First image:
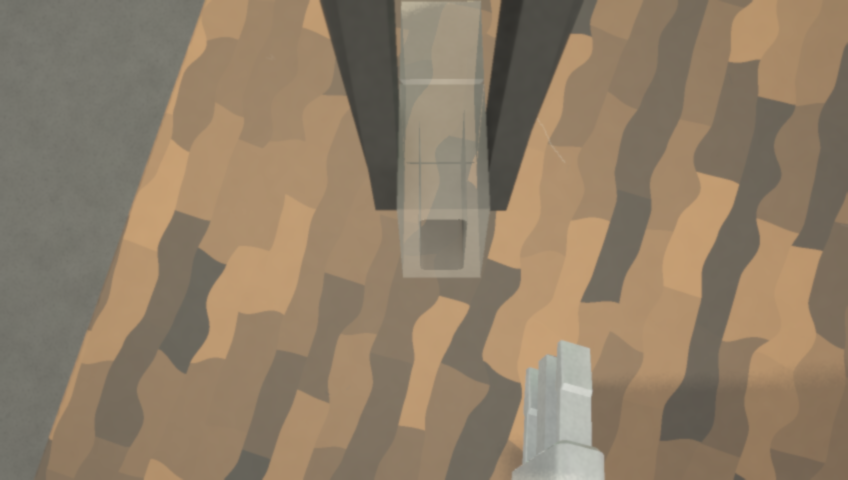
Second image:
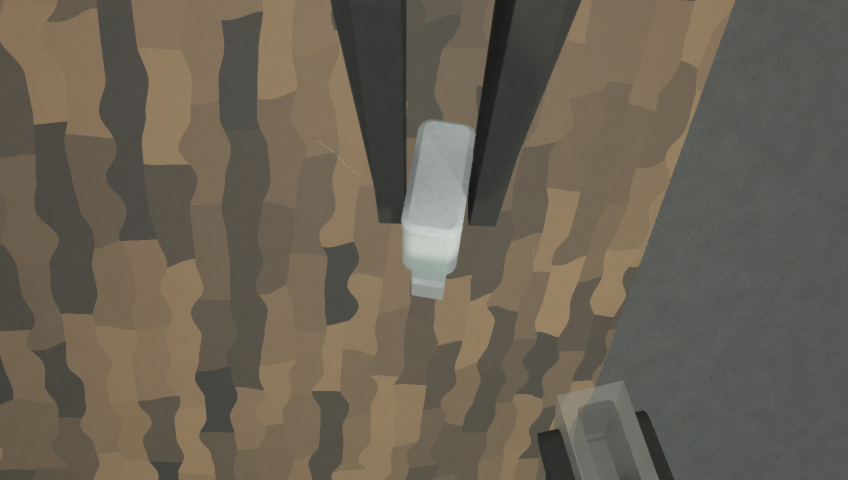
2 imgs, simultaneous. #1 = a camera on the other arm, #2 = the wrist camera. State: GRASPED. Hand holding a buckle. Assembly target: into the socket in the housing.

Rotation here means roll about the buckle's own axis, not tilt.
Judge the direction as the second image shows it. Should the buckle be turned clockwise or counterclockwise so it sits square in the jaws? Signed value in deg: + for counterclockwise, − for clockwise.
8
